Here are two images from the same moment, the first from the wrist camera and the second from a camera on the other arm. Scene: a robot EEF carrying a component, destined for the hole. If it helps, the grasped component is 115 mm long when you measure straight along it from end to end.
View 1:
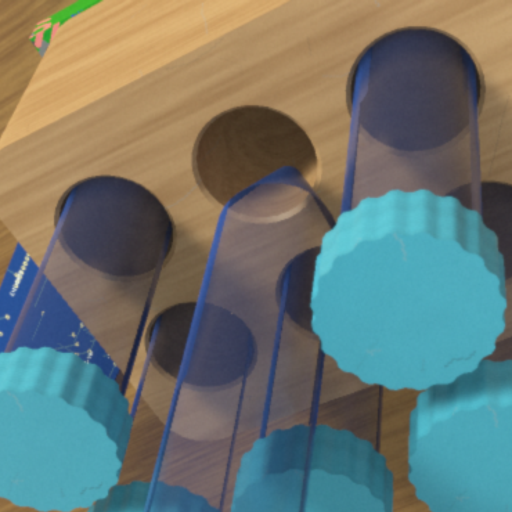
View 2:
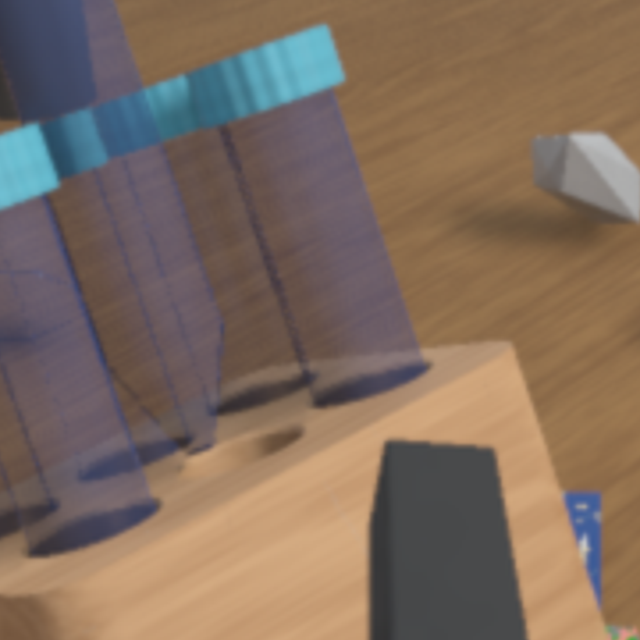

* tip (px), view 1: [288, 178]
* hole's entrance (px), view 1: [256, 166]
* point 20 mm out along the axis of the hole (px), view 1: [243, 225]
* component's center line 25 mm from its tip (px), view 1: [273, 256]
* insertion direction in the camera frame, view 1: [0.09, -0.71, 0.70]
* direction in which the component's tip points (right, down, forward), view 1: [0.10, -0.72, 0.69]
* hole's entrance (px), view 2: [239, 451]
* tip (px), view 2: [200, 450]
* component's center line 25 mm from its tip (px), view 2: [153, 313]
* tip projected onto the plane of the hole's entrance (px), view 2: [204, 463]
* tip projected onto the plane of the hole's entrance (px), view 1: [289, 172]
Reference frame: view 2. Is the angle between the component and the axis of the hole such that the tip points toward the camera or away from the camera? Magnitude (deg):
toward, 0.4°
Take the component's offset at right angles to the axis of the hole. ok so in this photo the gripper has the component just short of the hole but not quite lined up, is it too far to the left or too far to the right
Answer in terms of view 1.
too far to the right
